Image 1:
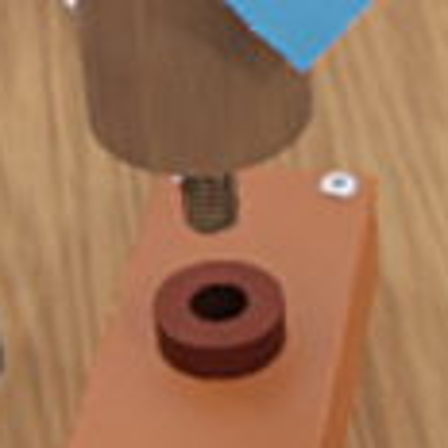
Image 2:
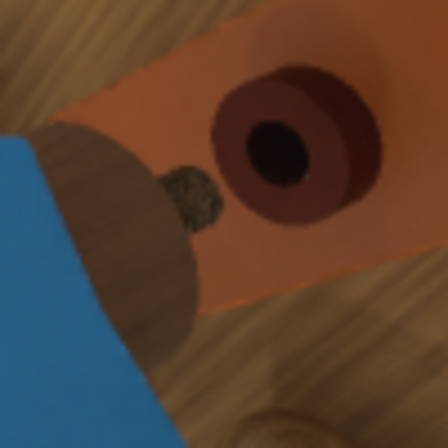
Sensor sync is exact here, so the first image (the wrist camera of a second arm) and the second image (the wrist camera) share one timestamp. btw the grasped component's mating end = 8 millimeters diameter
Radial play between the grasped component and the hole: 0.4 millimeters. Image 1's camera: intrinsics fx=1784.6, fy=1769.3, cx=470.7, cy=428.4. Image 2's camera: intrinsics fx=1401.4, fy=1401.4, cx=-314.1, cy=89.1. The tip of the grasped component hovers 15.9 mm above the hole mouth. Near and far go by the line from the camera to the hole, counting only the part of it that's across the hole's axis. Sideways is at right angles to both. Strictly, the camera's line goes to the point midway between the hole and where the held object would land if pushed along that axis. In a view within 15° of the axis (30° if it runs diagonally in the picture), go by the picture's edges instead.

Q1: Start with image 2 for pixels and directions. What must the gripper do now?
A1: It's lined up and straight, so guide it straight in.

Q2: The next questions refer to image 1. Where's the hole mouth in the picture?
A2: (218, 302)

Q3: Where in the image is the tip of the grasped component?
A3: (212, 218)

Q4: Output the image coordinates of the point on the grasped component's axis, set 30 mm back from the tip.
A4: (193, 37)

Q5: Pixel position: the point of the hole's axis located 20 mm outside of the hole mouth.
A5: (207, 195)

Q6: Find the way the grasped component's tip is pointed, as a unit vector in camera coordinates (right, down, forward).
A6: [-0.03, 0.69, 0.72]

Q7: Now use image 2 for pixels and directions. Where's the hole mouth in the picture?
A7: (277, 153)

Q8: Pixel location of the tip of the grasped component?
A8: (196, 195)

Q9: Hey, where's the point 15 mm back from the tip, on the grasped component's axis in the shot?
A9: (111, 236)

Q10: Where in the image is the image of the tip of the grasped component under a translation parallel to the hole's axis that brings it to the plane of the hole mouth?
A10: (278, 155)

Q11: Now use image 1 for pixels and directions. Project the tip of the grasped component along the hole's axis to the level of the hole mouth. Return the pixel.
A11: (220, 302)

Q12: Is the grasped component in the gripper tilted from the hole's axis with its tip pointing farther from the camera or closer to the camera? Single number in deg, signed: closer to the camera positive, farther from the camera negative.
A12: 0
